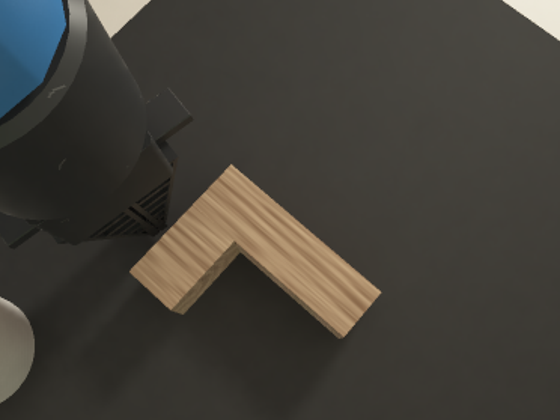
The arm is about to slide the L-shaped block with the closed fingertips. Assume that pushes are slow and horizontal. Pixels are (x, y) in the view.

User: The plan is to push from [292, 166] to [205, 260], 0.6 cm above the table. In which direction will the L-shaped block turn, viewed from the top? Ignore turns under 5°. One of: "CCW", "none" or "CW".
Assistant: CCW
